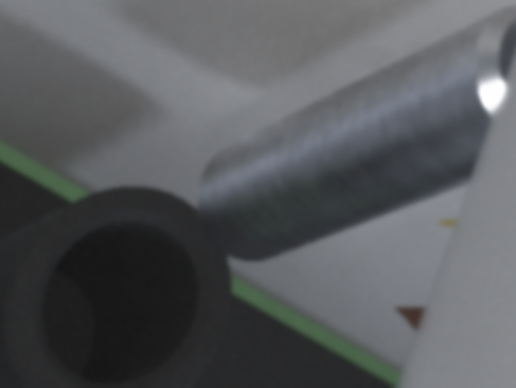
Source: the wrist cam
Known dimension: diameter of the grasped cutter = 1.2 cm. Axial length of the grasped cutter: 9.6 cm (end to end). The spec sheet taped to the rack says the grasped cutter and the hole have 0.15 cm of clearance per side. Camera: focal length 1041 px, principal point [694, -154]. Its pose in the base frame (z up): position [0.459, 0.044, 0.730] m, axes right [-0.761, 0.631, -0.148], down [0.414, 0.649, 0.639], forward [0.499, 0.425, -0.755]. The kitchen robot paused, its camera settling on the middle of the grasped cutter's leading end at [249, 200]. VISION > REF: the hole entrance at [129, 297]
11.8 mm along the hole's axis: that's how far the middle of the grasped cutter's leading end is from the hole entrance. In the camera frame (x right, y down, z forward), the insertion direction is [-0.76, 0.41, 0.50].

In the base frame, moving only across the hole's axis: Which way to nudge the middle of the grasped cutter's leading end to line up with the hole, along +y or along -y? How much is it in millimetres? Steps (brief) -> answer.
Move toward the bottom of the picture ≈ 4.1 mm, along [0.00, 0.76, 0.65]
Move to the far side ≈ -7.6 mm, along [0.00, 0.65, -0.76]
y: 4.1 × 0.76 + -7.6 × 0.65 = -1.8 mm
Answer: -y, 1.8 mm
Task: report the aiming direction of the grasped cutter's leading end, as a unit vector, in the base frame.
[1.00, 0.00, -0.01]
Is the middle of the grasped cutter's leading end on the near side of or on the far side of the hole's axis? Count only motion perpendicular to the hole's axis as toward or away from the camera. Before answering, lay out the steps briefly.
Leading end at [249, 200], hole at [129, 297]
Gap along the axis ≈ 11.8 mm
Pushed straight in, it lands at [188, 228]
Its miss has a component of 77.0 px to the far side
Scale that way ≈ 10.18 px/mm
Offset = 77.0 / 10.18 = 7.6 mm
Answer: Far side
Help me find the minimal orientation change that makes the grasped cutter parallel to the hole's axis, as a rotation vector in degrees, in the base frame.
[0, 0, 0]
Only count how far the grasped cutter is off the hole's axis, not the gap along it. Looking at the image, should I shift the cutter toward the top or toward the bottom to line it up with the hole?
Shift it toward the bottom of the image.
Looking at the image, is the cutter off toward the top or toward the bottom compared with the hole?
It's off toward the top of the image.
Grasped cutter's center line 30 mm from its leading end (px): [440, 117]
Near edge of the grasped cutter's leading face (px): [205, 218]
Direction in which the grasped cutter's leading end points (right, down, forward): [-0.76, 0.41, 0.51]
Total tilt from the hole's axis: 0°
